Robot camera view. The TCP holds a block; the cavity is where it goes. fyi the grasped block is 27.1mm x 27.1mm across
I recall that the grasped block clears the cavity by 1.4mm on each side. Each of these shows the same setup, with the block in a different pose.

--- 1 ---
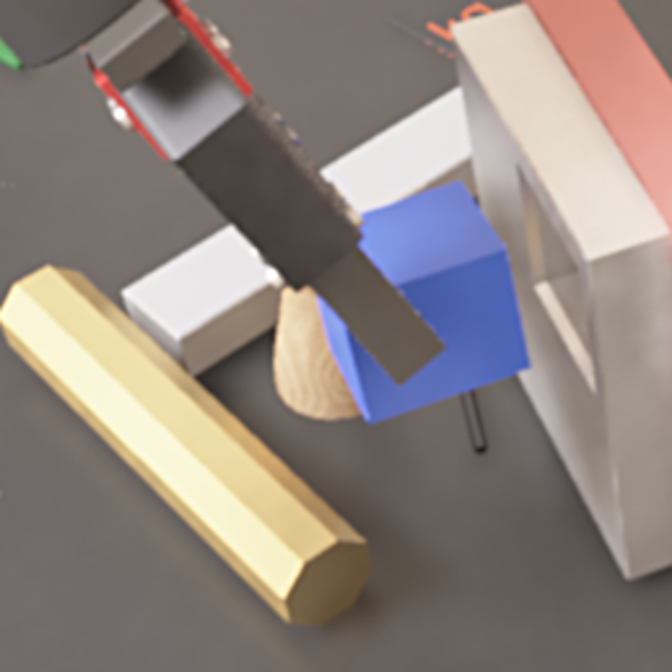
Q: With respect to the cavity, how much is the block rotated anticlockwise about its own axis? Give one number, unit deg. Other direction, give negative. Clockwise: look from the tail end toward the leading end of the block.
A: 10
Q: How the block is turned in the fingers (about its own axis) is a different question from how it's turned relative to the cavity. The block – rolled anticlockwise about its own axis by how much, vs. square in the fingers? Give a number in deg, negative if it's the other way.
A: -13
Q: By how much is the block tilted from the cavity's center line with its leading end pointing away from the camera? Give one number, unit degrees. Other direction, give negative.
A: 0
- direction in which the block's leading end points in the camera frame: [0.90, -0.32, 0.28]

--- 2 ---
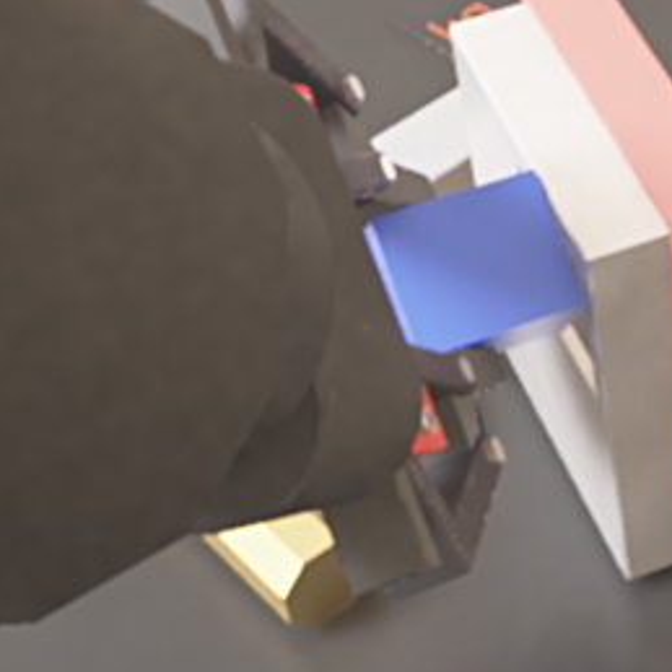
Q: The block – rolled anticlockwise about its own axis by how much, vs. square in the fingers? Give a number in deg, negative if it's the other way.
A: 2
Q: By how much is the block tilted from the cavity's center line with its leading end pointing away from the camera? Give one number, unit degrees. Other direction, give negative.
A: 0
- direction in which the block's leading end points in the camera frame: [0.90, -0.32, 0.28]

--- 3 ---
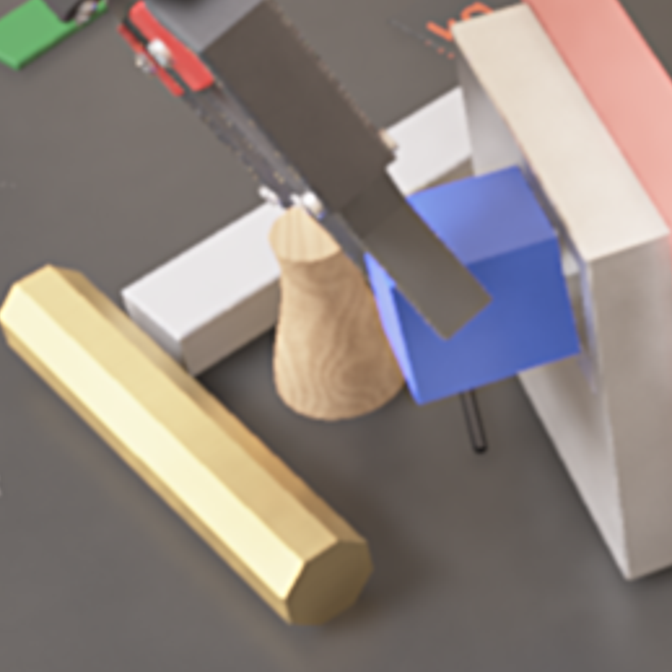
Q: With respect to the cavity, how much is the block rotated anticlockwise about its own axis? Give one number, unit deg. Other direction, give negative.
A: 9
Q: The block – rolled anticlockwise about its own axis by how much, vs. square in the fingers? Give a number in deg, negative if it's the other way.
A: -29
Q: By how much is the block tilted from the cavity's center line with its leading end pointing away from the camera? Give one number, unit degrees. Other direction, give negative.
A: -3
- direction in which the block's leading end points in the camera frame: [0.92, -0.30, 0.24]
